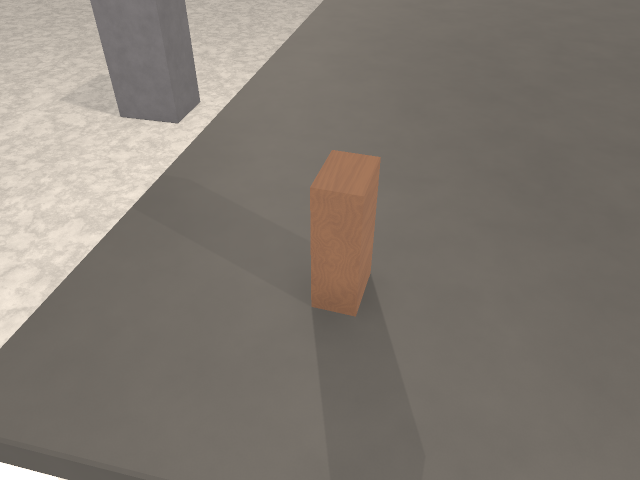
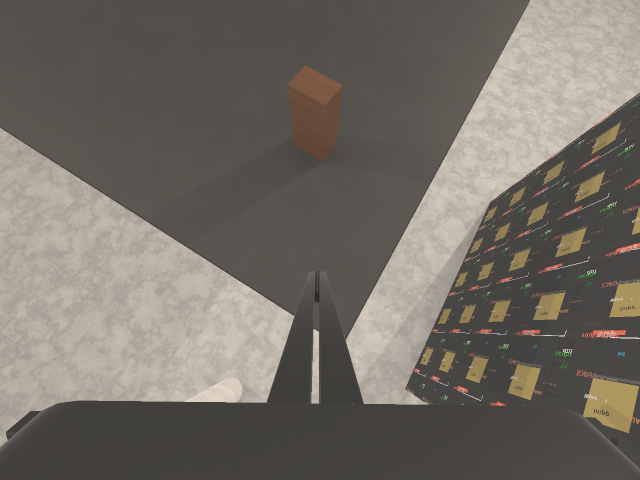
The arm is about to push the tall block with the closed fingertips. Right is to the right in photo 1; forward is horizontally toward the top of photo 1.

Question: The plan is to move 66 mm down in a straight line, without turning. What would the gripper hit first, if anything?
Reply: Nothing
